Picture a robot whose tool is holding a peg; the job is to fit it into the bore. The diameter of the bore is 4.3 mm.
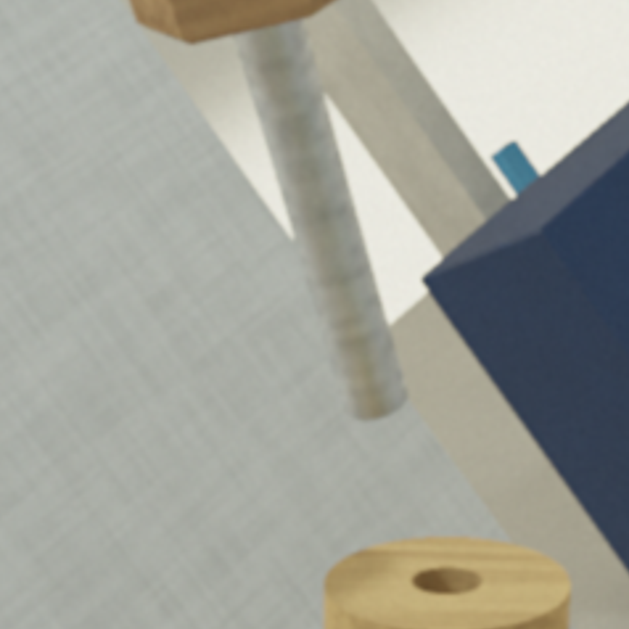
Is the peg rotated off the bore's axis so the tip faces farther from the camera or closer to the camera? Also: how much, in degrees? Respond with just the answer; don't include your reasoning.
12 degrees farther

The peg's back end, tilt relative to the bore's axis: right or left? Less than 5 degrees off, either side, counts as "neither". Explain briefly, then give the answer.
Tip at x=377, y=405
20 mm back along its center line: x=293, y=113
If it were straight, that would be at x=375, y=88
The difference has a component of 79.7 px left
At about 16.74 px/mm, that's 79.7 / 16.74 = 4.8 mm
Its back end leans asin(4.8 / 20) = 14° that way, so its tip points right
Final answer: Left

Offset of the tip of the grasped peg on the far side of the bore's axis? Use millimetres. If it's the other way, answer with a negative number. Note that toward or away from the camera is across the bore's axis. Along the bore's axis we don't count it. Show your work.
Tip at x=377, y=405, bore at x=446, y=580
Gap along the axis ≈ 9.2 mm
Pushed straight in, it lands at x=378, y=544
Its miss has a component of 36.4 px farther from the camera
Scale that way ≈ 6.03 px/mm
Offset = 36.4 / 6.03 = 6.0 mm
Final answer: 6.0
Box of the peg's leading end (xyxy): [346, 388, 409, 423]
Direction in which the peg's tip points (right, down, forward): [0.23, 0.90, 0.37]
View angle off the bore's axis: 68 degrees
